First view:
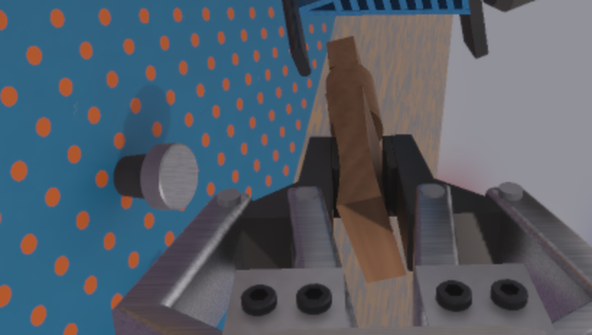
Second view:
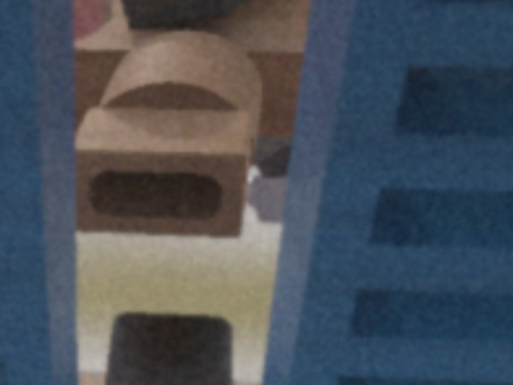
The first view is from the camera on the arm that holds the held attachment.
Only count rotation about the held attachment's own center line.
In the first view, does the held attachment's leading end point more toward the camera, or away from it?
away
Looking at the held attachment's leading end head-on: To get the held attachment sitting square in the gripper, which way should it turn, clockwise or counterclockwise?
counterclockwise
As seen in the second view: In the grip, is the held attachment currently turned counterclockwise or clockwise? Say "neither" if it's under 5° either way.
clockwise
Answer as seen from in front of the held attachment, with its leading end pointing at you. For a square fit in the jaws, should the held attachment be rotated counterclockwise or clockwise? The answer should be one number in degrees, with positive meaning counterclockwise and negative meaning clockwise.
13
